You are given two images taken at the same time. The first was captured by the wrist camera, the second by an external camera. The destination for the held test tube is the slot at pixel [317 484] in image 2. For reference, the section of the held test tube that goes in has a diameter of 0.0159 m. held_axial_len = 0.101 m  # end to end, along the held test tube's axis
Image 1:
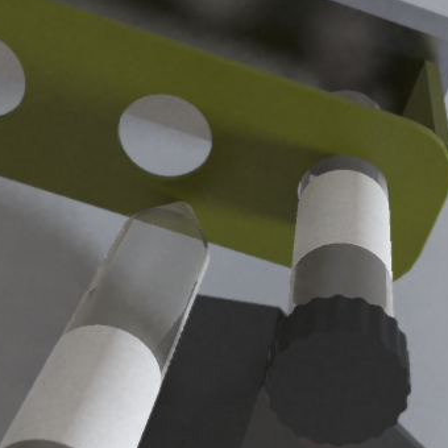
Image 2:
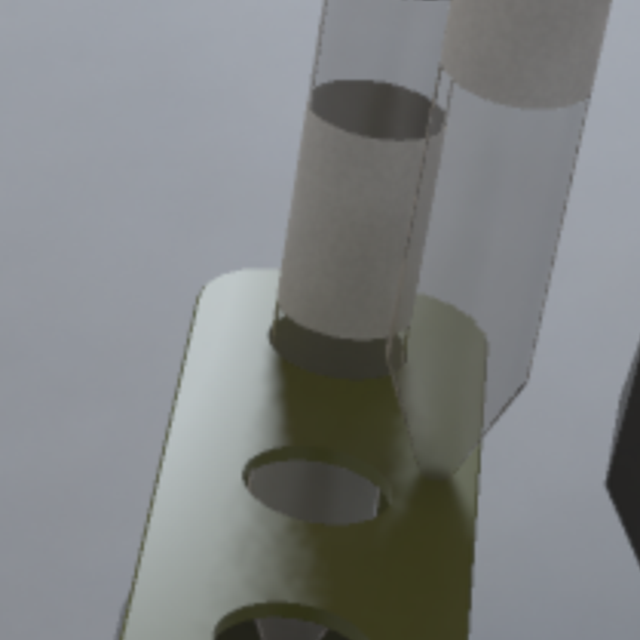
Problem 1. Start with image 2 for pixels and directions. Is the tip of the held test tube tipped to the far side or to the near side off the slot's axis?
Far side
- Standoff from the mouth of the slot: 0.3 mm

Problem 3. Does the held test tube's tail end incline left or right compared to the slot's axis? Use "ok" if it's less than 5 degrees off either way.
ok
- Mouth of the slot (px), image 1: (164, 138)
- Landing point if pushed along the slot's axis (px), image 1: (182, 210)
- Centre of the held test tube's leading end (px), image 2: (435, 470)
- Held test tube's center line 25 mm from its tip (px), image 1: (148, 282)

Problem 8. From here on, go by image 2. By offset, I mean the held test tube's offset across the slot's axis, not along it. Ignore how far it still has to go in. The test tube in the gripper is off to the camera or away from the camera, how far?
Away from the camera, 7.2 mm.
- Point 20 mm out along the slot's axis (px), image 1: (145, 191)
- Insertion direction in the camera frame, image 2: [-0.16, 0.83, 0.54]
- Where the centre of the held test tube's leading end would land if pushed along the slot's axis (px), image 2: (435, 472)
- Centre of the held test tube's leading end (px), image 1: (181, 211)
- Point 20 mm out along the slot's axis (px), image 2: (345, 321)

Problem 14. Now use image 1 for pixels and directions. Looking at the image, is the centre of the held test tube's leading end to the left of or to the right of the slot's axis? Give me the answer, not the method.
Right

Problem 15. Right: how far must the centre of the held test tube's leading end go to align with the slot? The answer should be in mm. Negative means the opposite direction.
-6.9
